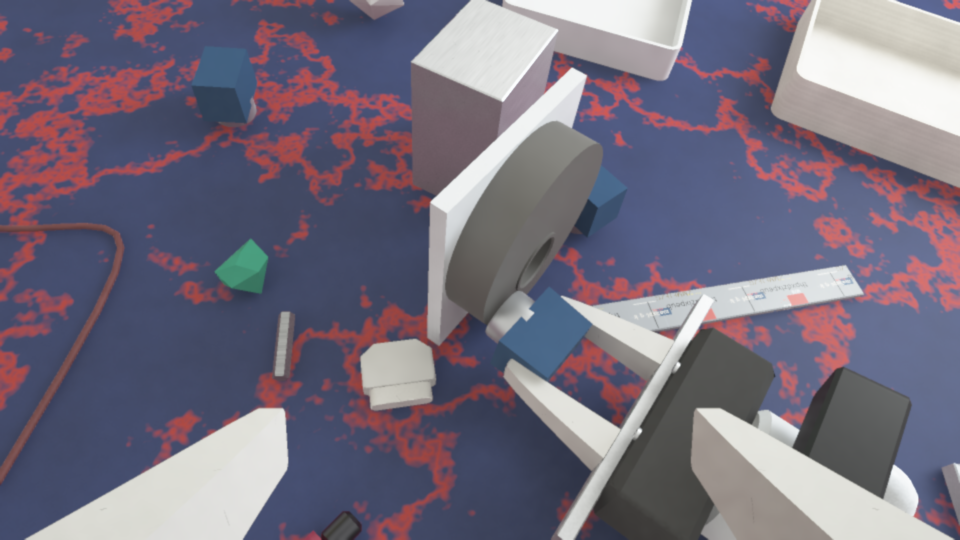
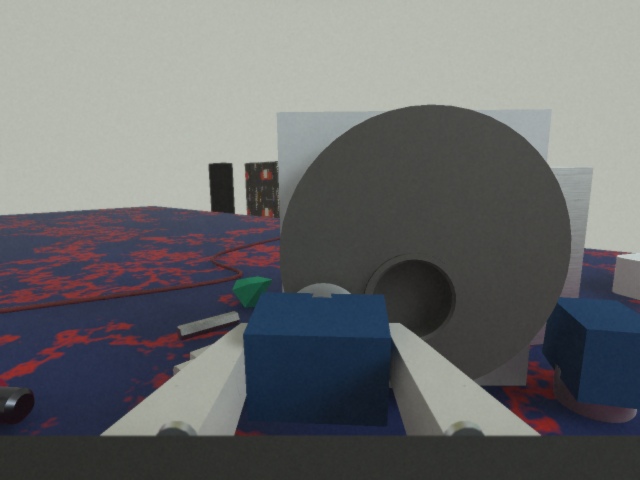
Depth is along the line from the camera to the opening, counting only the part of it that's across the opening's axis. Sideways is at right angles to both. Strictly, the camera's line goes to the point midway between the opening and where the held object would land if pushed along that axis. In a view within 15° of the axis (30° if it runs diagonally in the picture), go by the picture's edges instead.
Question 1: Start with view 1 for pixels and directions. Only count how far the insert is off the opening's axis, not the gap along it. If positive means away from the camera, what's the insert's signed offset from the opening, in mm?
-10.3 mm

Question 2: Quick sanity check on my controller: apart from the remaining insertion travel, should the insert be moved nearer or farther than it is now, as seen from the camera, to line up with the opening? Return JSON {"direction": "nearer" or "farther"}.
{"direction": "farther"}

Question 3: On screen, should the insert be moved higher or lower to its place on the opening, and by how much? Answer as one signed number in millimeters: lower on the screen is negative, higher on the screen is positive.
+26.6 mm

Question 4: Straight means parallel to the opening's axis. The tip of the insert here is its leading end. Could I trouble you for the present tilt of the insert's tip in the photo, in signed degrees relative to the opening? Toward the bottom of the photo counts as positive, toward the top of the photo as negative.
-5°

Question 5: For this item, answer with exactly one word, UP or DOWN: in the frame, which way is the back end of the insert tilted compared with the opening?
DOWN
